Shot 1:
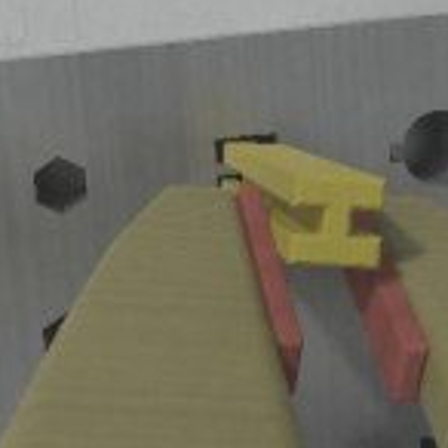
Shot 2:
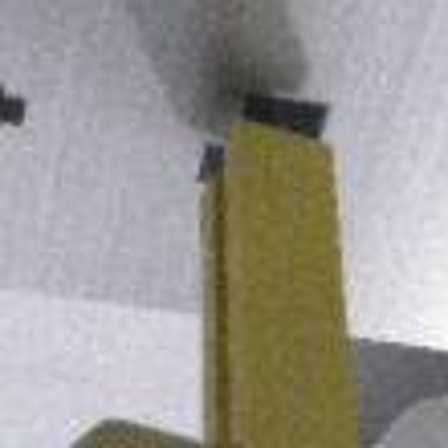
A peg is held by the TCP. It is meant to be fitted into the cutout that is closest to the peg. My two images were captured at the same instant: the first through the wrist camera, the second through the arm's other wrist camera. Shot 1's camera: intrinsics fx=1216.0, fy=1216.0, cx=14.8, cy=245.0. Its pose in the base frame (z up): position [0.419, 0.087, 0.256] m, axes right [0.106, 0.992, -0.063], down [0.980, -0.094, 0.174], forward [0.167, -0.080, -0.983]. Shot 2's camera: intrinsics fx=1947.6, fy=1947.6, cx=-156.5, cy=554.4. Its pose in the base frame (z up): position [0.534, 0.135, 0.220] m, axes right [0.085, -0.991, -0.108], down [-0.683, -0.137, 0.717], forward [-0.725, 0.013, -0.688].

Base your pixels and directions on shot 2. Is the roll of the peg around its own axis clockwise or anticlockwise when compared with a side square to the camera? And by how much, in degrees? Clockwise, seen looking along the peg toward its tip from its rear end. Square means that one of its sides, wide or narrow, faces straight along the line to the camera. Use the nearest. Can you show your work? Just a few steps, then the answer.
Across its tip, its midline runs from (218, 155) to (311, 180)
Square to the camera, that would run from (214, 172) to (315, 163)
So it's rolled about 25° clockwise
Answer: 25° clockwise
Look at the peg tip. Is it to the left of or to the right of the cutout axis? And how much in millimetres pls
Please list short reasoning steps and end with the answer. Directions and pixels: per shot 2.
Tip at (265, 167), cutout at (262, 144)
Gap along the axis ≈ 3.8 mm
Pushed straight in, it lands at (263, 141)
Its miss has a component of 1.1 px to the right
Scale that way ≈ 12.18 px/mm
Offset = 1.1 / 12.18 = 0.1 mm
Answer: 0.1 mm right
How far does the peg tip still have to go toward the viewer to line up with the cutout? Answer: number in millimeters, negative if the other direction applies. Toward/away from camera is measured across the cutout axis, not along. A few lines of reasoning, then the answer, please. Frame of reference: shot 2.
Tip at (265, 167), cutout at (262, 144)
Gap along the axis ≈ 3.8 mm
Pushed straight in, it lands at (263, 141)
Its miss has a component of 2.4 px toward the viewer
Scale that way ≈ 9.98 px/mm
Offset = 2.4 / 9.98 = 0.2 mm
Answer: -0.2
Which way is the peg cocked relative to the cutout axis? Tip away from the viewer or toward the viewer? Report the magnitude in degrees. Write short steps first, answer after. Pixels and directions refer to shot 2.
If it were straight, the peg would be seen about 35° from end-on
It's seen about 37° from end-on
Its rear end leans 37 - 35 = 2° away from the viewer, so its tip points toward the viewer
Answer: 2° toward
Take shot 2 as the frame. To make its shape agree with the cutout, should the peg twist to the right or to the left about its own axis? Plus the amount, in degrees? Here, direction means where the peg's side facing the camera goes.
9° left
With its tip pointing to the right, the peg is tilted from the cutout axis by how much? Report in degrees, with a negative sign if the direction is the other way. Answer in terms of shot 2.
1
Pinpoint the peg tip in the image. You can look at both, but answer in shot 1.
(251, 172)
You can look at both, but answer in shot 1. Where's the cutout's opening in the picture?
(248, 167)
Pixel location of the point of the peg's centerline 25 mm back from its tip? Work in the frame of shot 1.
(277, 187)
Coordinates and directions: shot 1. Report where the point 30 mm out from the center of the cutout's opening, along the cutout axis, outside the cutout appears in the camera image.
(279, 194)
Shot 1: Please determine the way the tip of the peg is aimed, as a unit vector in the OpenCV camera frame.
[0.06, -0.13, 0.99]
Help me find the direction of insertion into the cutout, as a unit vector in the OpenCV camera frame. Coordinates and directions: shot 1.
[0.06, -0.17, 0.98]
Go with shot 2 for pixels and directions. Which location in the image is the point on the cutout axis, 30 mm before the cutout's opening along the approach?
(278, 376)
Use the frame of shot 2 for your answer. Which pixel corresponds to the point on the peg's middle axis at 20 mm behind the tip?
(272, 328)
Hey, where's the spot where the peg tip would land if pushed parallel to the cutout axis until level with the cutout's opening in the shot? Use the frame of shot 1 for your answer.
(248, 169)
